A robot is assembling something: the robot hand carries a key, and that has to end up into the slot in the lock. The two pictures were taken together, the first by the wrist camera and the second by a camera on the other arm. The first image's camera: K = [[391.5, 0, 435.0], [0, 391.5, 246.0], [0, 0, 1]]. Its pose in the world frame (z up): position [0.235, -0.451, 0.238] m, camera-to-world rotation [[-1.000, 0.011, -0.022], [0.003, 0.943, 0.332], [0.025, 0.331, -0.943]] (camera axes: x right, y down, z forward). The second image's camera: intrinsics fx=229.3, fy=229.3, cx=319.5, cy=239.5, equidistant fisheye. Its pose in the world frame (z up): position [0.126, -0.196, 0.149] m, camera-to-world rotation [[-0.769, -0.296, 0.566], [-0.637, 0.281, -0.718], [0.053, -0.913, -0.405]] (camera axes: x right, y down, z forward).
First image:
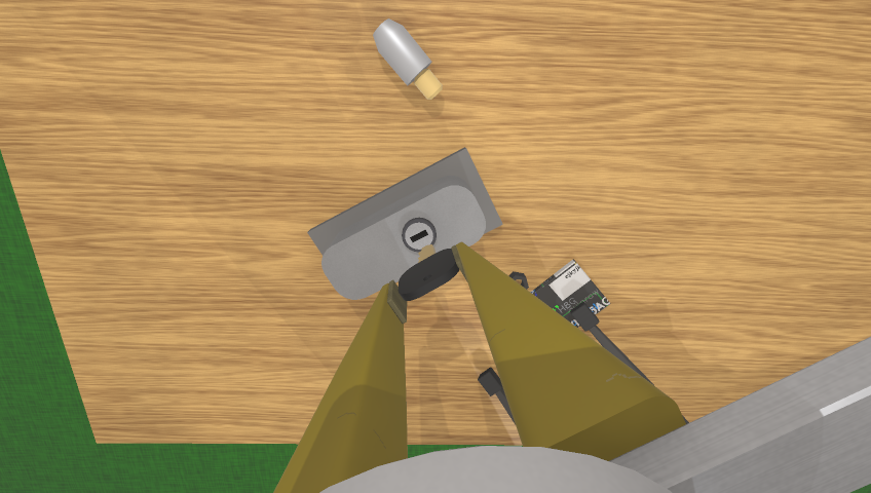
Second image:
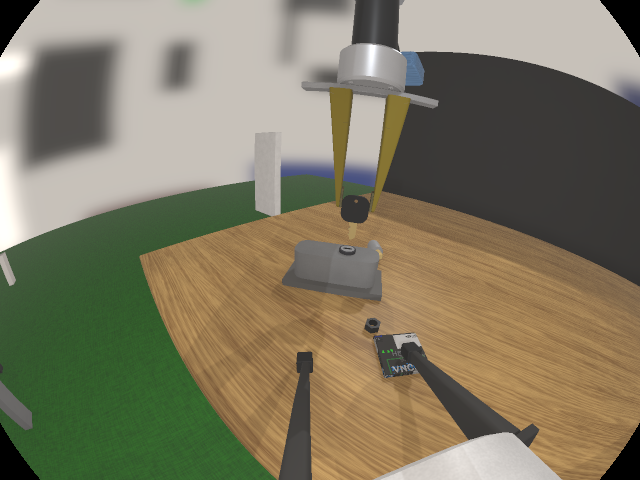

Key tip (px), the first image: (425, 248)
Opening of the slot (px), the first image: (419, 236)
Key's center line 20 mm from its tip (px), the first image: (427, 263)
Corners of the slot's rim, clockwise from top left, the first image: (409, 237), (425, 229), (428, 234), (412, 242)
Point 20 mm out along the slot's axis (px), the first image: (418, 249)
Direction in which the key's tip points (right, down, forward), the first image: [-0.06, -0.31, 0.95]
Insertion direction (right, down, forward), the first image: [-0.02, -0.33, 0.94]
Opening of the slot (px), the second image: (347, 248)
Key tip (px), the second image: (350, 238)
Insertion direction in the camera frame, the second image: [-0.05, 0.91, 0.40]
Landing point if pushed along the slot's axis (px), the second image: (349, 250)
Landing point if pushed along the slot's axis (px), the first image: (425, 240)

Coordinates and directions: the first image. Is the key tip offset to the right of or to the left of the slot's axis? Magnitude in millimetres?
3.4 mm right

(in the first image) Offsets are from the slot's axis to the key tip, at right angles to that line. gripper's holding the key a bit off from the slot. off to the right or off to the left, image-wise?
to the right

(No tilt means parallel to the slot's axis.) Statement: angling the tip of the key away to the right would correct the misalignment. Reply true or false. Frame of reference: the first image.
true

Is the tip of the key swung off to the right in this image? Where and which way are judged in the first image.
No.

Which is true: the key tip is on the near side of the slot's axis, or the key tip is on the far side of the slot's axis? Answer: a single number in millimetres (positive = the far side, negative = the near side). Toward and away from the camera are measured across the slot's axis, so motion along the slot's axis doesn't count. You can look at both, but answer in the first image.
2.3

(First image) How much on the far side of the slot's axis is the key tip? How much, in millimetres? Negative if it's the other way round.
2.3
